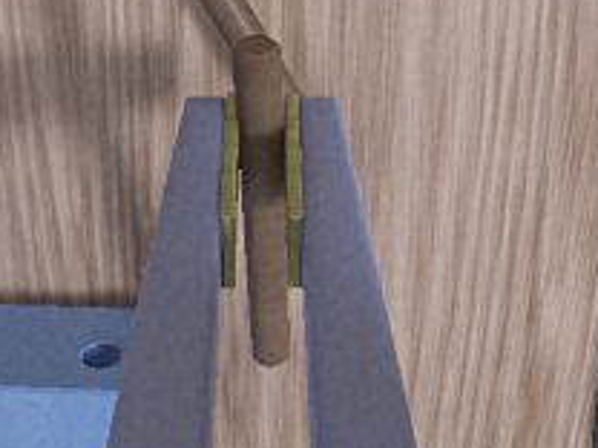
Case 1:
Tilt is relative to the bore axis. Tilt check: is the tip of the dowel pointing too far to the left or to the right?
right
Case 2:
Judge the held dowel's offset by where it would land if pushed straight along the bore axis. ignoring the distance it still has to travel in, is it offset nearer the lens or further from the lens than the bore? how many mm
nearer the lens, 5.0 mm
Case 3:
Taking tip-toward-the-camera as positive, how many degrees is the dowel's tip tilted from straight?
-12 degrees
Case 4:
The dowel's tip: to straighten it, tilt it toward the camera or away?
Toward, by 12°.
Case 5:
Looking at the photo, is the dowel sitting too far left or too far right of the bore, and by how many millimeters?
Too far right, 29.1 mm
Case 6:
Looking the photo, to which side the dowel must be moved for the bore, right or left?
Left
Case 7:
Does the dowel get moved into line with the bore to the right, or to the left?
left
